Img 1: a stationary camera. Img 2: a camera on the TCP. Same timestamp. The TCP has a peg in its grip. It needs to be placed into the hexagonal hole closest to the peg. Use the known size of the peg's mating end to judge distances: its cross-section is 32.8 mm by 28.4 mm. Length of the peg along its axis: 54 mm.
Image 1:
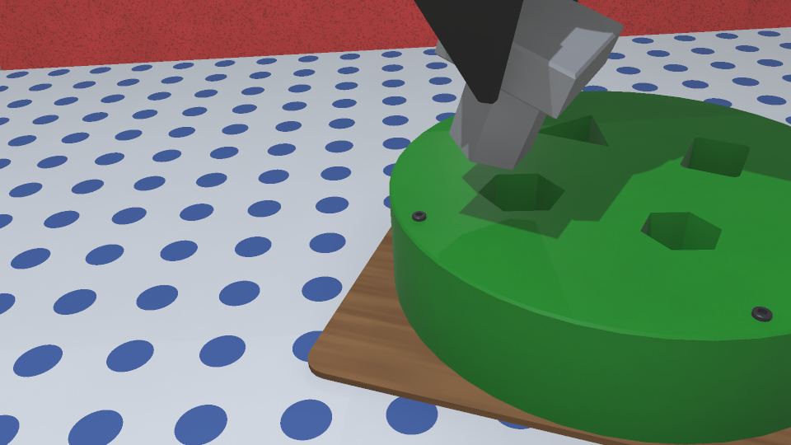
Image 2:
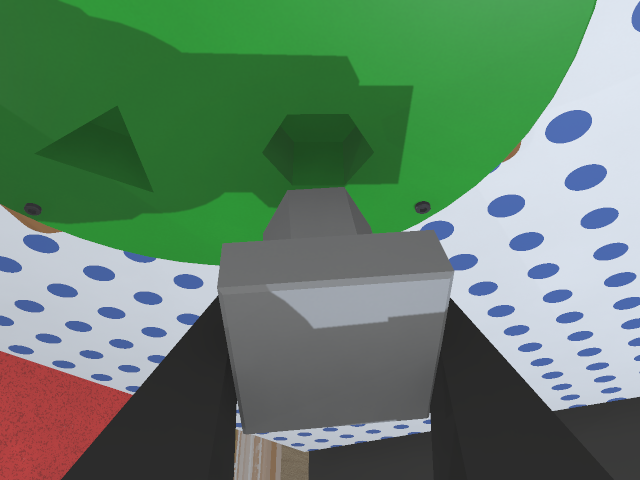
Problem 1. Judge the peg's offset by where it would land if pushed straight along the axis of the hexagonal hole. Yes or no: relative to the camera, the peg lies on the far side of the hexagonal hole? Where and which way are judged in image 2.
Yes
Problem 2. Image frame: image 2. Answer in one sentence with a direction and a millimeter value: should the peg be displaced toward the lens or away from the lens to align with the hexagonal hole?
It should be displaced 14 mm toward the lens.
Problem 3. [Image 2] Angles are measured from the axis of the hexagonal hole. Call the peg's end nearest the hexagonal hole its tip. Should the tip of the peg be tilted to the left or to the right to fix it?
The tip should be tilted to the right.
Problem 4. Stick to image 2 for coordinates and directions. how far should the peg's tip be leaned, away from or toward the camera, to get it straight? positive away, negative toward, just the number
-20°
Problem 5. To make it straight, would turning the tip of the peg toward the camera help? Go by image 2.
Yes
